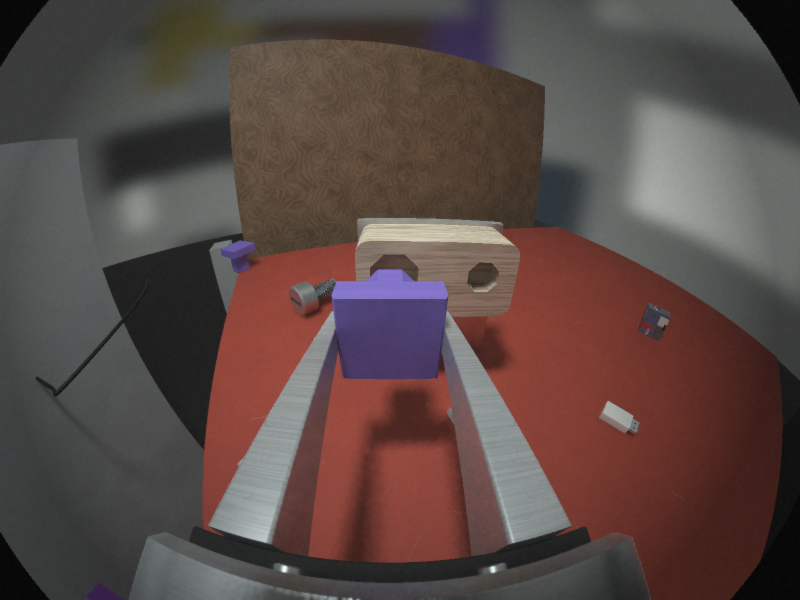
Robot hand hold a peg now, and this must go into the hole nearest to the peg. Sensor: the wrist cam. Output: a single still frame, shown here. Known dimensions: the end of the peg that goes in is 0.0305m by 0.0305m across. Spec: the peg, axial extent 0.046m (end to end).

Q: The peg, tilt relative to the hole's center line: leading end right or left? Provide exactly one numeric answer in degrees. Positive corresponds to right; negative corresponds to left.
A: 0
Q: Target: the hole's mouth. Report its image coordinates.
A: (394, 276)
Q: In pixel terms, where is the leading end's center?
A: (389, 293)
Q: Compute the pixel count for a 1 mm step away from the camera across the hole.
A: 1.4
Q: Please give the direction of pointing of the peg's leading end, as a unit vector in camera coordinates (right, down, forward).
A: [0.00, -0.49, 0.87]
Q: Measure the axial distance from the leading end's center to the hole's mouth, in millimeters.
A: 23 mm
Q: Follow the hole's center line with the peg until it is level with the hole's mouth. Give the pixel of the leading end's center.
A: (389, 275)
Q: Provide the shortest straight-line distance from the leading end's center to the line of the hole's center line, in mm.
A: 3 mm
